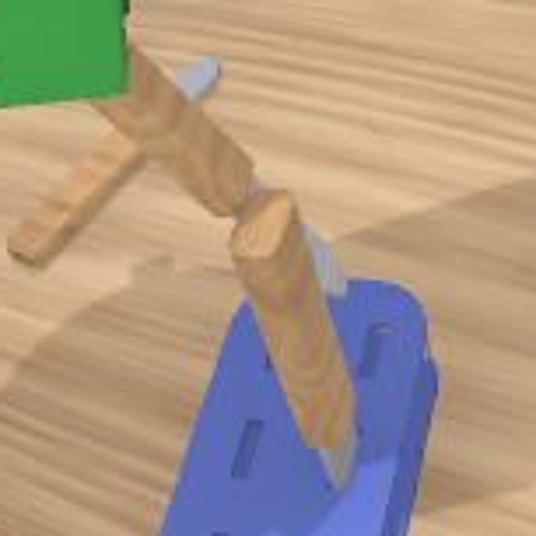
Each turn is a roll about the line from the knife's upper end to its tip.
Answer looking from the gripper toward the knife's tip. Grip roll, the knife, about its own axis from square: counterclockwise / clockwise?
Clockwise
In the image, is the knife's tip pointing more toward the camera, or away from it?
Away
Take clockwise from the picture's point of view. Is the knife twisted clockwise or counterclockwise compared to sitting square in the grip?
Clockwise
